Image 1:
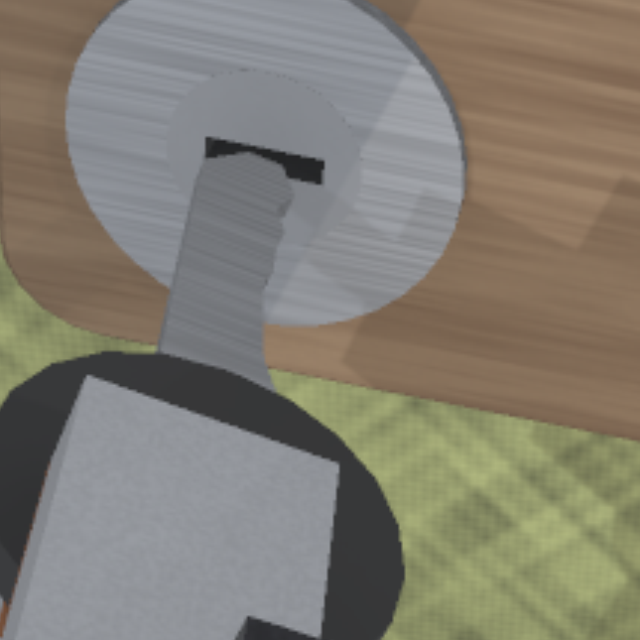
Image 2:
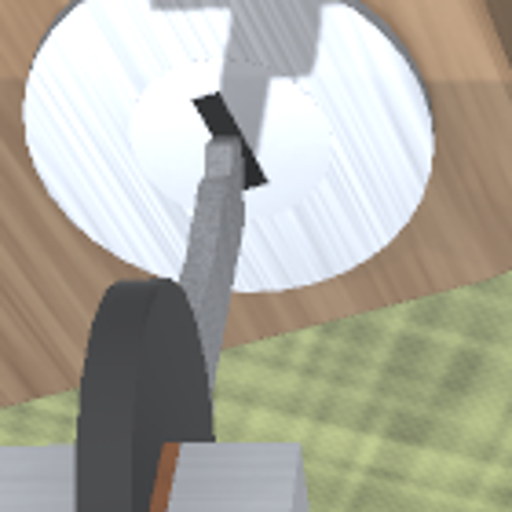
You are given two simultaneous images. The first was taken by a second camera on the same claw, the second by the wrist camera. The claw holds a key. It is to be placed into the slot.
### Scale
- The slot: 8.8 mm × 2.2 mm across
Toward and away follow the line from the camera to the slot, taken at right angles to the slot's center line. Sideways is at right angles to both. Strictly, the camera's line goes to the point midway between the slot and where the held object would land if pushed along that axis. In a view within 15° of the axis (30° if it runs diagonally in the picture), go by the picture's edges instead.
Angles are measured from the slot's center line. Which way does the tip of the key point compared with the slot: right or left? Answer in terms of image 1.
Left

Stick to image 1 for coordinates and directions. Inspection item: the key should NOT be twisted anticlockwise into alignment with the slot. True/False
False
